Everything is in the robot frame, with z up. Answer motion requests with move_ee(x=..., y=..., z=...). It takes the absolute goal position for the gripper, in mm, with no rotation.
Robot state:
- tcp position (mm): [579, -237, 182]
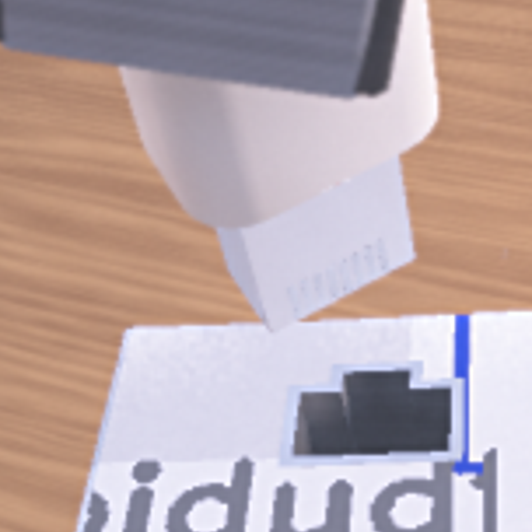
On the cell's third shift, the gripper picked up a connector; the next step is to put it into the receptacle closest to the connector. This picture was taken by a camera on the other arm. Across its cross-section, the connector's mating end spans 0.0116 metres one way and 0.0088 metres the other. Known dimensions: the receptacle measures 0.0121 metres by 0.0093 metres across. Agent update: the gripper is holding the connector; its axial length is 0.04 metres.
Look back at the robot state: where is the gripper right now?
[579, -237, 182]
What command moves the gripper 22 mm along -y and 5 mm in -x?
move_ee(x=574, y=-259, z=182)
